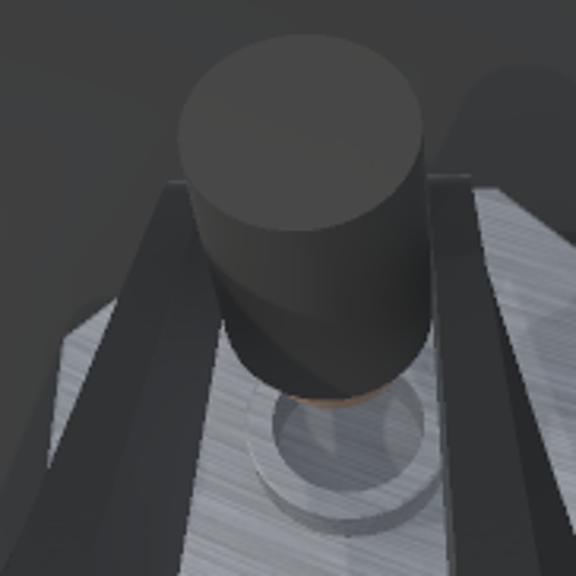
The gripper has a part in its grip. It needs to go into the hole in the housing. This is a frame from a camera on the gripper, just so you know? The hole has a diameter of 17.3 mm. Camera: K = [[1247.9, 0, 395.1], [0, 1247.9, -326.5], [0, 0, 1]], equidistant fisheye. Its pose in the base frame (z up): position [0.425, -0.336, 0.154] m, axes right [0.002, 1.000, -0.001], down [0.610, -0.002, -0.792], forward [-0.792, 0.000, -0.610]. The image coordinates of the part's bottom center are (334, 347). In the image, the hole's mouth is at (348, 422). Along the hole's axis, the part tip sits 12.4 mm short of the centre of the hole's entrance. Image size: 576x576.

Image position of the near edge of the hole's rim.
(356, 492)

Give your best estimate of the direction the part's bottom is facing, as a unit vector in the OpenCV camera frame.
[0.03, 0.83, 0.56]

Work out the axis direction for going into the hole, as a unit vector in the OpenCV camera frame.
[0.00, 0.79, 0.61]

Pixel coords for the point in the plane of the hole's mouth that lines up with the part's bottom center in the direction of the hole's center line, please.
(339, 385)

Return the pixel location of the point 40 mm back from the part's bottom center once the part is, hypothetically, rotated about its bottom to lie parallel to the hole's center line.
(314, 170)

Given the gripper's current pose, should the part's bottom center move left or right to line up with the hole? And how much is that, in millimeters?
Right, 1 mm

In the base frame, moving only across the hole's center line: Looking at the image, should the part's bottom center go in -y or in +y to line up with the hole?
+y

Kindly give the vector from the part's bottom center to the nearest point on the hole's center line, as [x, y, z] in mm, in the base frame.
[4.8, 1.1, 0.0]

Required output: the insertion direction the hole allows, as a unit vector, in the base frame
[0.00, 0.00, -1.00]

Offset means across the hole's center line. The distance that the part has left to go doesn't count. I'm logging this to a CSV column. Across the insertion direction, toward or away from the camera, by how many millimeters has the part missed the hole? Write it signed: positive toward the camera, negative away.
-5

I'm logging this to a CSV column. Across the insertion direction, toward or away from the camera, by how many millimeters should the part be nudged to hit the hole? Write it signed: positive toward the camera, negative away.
5

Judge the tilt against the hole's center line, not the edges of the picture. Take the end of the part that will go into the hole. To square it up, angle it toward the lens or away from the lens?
Away from the lens

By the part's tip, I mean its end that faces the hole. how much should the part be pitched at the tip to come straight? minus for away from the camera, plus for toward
-4°
